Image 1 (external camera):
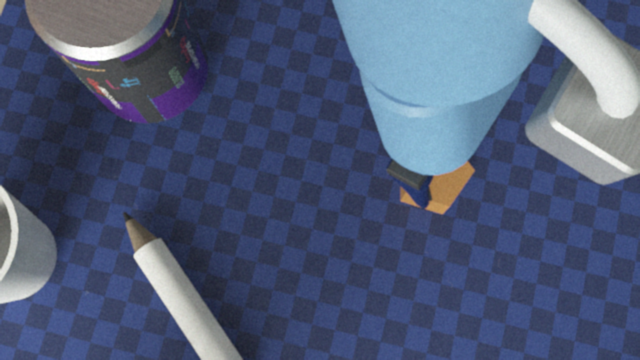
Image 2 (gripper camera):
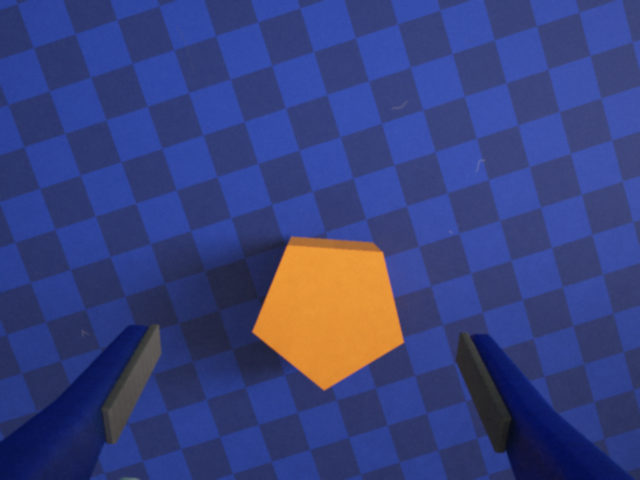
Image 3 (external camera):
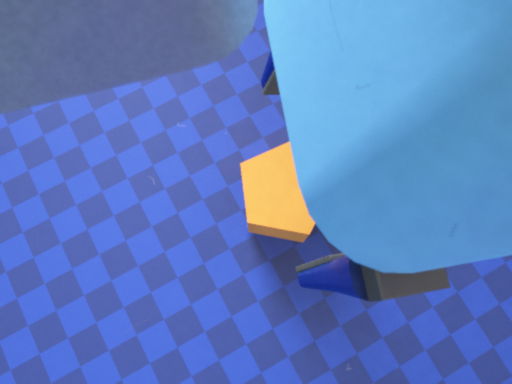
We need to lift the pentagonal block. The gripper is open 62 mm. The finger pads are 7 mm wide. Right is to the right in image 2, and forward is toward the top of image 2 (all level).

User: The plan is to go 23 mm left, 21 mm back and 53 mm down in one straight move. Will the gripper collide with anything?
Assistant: Yes
